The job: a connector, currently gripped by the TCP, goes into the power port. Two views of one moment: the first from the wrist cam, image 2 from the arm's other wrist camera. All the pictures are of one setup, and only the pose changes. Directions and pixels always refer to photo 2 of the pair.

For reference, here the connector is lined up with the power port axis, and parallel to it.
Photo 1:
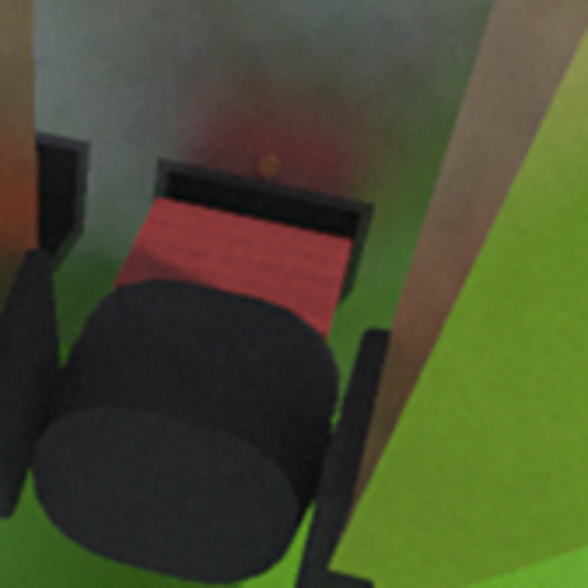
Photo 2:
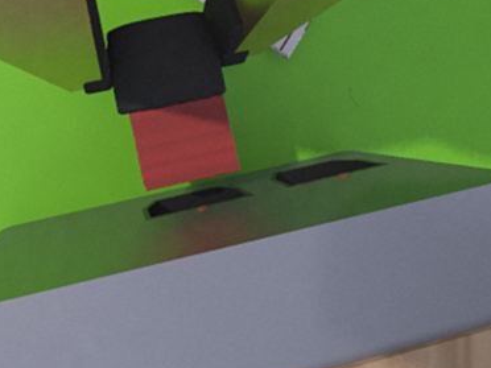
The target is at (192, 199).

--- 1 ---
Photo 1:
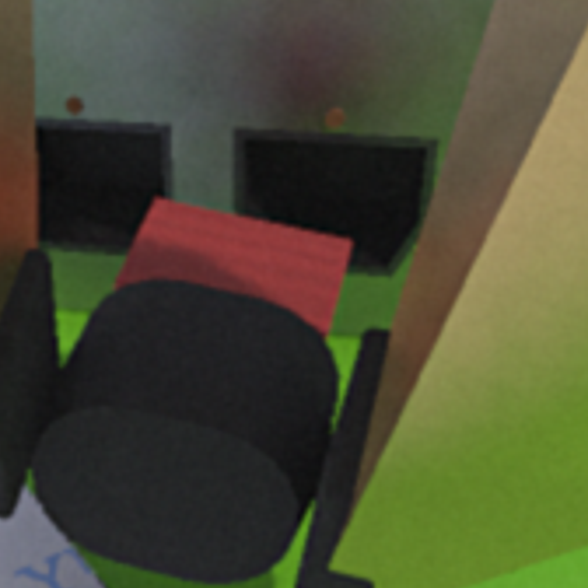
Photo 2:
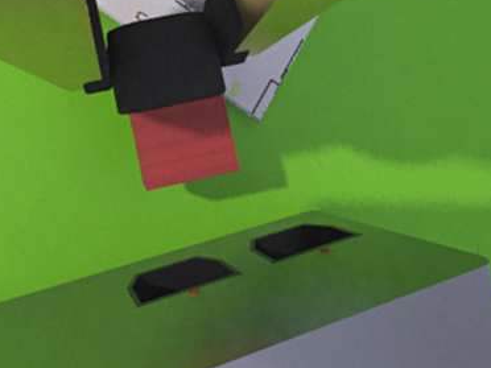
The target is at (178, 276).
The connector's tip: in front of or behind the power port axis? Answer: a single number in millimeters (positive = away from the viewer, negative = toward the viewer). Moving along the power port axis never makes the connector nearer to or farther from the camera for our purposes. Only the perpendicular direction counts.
-0.1

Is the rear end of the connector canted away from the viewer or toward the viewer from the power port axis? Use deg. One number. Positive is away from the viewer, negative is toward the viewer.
0

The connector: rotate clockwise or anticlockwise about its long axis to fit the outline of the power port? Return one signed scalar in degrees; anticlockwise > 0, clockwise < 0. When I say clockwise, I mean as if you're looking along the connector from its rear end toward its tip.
9

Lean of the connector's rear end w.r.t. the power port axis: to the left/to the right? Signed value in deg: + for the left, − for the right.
0

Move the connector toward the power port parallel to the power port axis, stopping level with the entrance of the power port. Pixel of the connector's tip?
(207, 270)

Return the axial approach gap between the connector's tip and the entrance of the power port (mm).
20.4 mm

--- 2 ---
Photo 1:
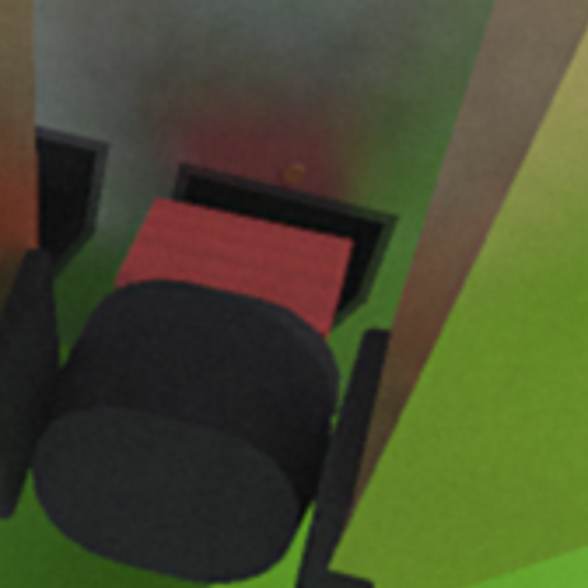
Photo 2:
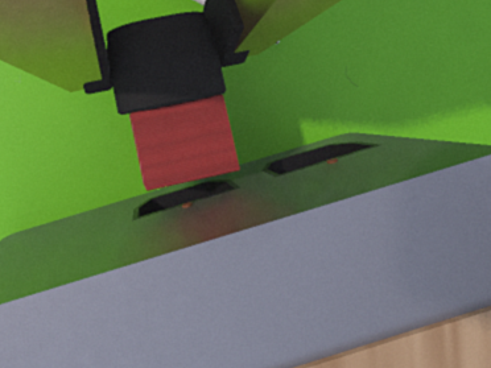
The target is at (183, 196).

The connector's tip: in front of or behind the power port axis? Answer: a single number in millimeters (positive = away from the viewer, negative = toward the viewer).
0.7

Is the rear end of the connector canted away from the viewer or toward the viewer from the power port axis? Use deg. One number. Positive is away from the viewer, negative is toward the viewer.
0

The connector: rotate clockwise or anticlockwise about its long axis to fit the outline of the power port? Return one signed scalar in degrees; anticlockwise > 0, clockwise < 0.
-4

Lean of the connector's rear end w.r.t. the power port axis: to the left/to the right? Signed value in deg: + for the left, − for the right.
-5

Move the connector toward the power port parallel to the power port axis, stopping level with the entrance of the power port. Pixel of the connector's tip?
(192, 192)

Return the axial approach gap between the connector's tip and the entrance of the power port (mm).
3.7 mm

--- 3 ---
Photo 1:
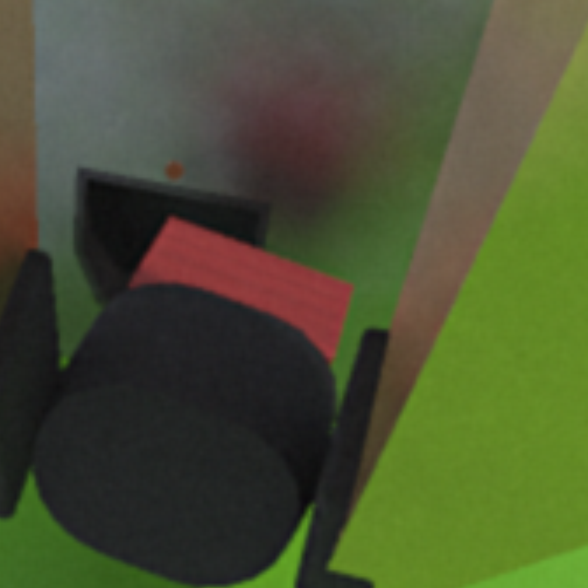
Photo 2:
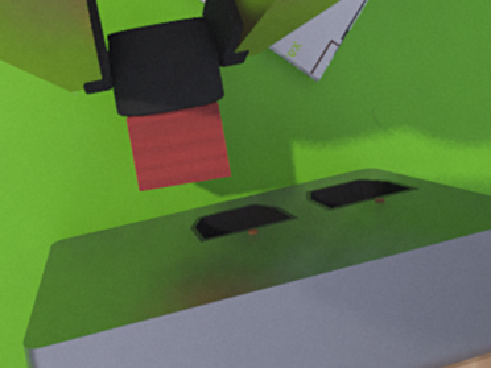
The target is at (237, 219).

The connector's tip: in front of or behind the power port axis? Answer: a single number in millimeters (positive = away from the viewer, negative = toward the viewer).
-5.1

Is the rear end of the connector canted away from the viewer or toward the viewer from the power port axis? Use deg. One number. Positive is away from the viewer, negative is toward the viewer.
-5

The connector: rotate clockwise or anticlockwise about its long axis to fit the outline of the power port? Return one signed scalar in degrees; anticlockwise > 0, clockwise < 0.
10

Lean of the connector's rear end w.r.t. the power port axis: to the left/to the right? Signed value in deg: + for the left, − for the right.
-1

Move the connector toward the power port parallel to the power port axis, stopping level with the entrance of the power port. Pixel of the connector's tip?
(195, 234)

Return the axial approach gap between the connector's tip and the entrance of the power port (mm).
13.5 mm
